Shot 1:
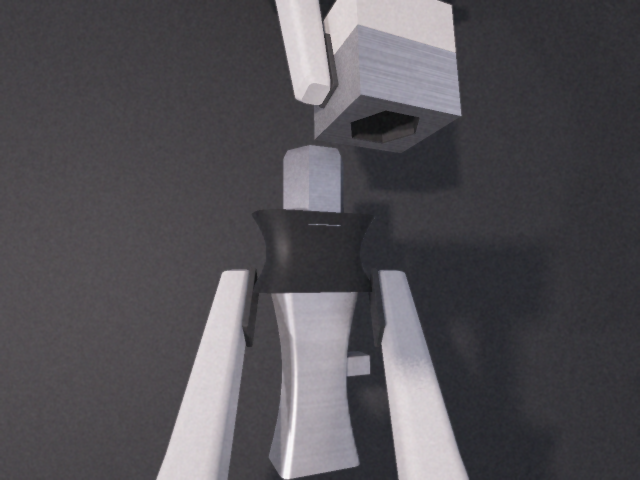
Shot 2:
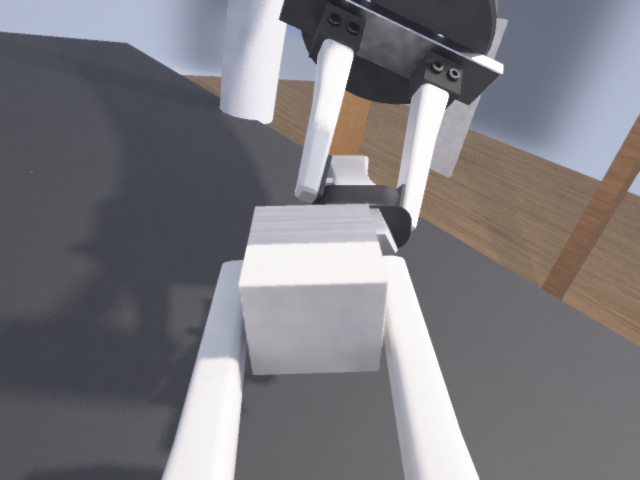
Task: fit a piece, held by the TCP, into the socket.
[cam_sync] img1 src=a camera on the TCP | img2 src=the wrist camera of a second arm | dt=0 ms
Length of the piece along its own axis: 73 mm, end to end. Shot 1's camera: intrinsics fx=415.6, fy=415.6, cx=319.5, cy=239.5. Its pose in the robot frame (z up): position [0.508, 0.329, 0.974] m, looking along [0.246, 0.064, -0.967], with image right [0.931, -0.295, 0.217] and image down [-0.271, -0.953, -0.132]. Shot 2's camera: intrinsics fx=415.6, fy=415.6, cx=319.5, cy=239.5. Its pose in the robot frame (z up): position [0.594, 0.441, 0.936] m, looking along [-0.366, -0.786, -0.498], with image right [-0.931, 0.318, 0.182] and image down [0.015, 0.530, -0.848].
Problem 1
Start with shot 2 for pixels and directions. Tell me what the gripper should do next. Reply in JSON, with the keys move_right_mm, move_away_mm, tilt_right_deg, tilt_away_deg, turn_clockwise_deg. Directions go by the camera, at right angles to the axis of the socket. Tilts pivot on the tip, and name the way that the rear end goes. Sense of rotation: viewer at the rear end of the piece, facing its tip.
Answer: {"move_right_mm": -15.3, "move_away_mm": -8.8, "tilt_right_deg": 1, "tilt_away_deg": -5, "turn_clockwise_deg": 2}
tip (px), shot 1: (314, 153)
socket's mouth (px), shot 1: (384, 128)
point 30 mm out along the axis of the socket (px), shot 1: (390, 246)
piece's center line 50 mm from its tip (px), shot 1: (313, 359)
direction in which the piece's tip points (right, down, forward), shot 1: [0.00, -1.00, 0.08]
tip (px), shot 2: (371, 252)
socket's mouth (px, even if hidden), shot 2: (313, 247)
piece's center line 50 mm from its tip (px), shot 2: (351, 189)
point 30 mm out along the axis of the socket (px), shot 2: (311, 194)
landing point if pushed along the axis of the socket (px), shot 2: (374, 266)
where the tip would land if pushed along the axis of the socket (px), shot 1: (313, 129)

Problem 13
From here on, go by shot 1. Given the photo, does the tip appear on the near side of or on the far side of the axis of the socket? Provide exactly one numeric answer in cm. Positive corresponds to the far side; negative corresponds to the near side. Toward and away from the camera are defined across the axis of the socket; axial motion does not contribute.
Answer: -0.19

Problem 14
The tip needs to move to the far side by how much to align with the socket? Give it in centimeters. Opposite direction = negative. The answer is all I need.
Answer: +0.19

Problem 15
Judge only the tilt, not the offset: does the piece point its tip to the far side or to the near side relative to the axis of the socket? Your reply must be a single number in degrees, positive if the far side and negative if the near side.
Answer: -5

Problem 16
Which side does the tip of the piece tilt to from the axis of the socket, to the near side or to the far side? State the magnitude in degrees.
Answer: near side, 5°
